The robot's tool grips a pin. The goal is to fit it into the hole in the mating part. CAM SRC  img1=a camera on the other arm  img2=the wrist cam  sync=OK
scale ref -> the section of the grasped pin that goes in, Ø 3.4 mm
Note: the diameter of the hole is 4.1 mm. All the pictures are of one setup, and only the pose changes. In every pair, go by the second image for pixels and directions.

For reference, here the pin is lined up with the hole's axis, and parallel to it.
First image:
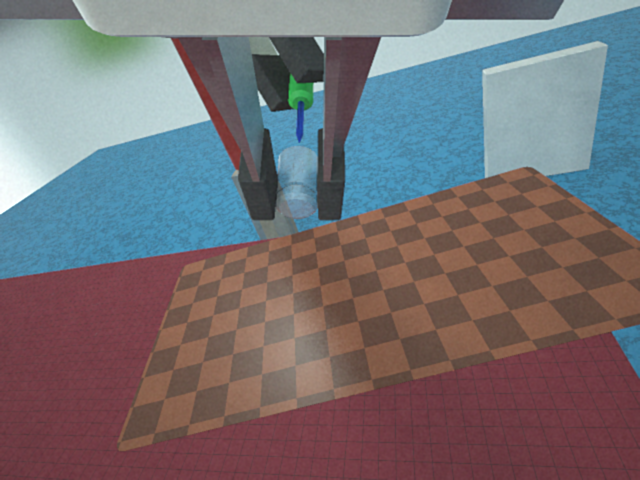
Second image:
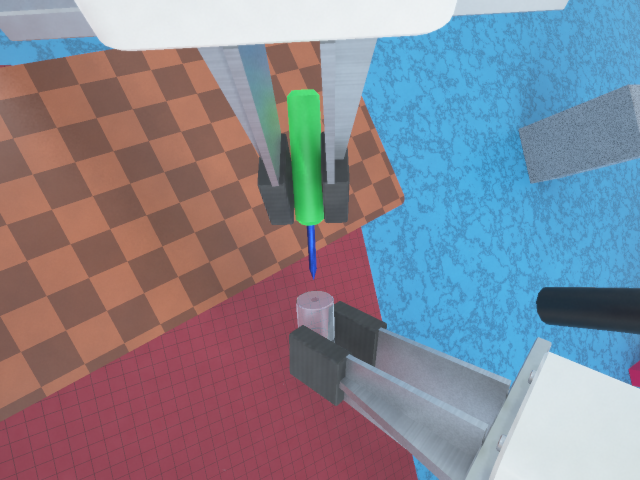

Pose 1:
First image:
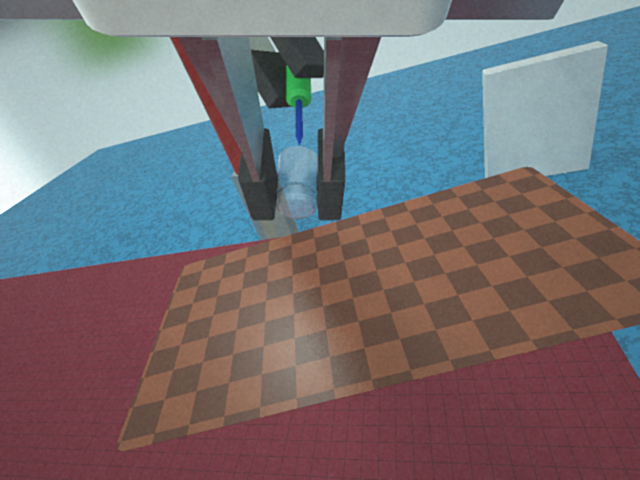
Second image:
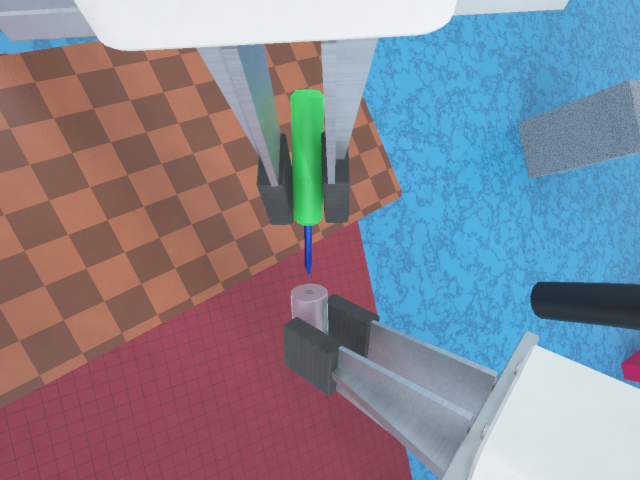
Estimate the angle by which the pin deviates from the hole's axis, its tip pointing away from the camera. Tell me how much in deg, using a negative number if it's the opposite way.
5

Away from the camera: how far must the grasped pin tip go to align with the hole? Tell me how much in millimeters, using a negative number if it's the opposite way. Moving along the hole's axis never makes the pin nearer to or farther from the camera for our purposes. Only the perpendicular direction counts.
0.0
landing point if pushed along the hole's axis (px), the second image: [309, 291]

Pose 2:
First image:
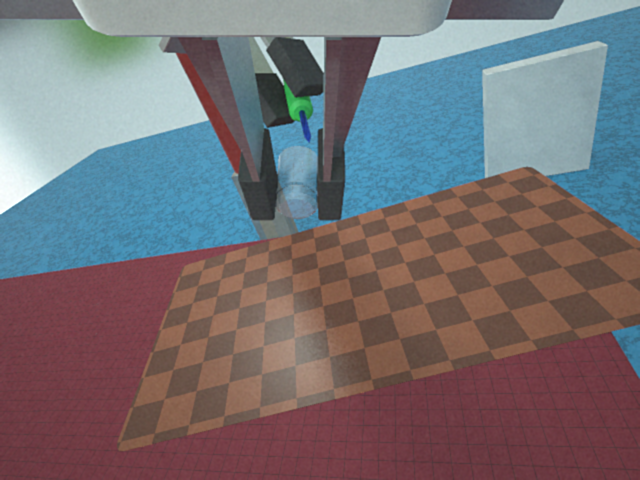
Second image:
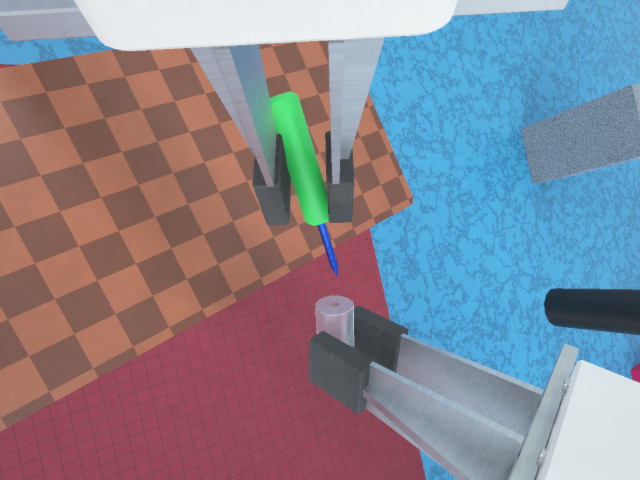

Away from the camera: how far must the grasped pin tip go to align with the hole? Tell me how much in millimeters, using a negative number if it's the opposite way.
-4.3
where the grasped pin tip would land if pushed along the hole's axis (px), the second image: [338, 299]

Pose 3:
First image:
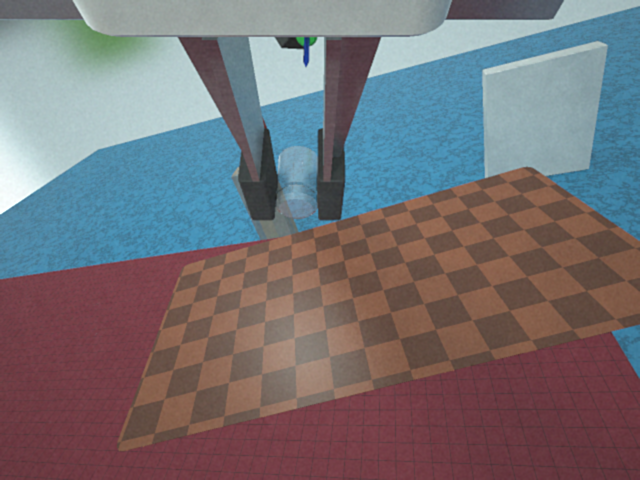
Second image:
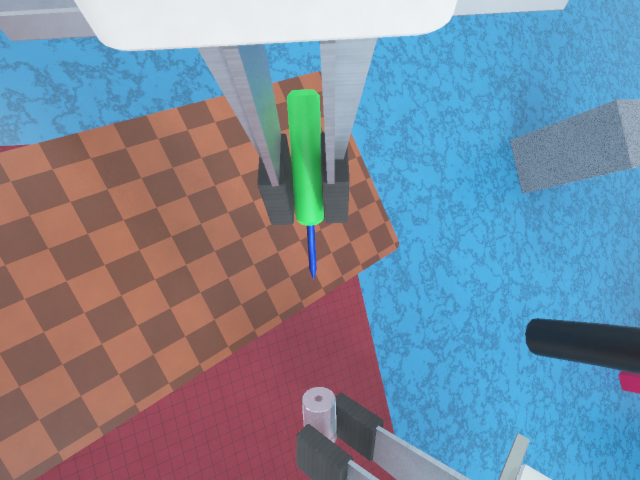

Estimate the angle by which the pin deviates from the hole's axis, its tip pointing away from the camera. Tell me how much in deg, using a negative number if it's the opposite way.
0

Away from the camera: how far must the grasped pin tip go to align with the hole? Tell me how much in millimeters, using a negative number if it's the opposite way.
-1.6
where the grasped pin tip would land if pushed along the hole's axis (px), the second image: [320, 396]
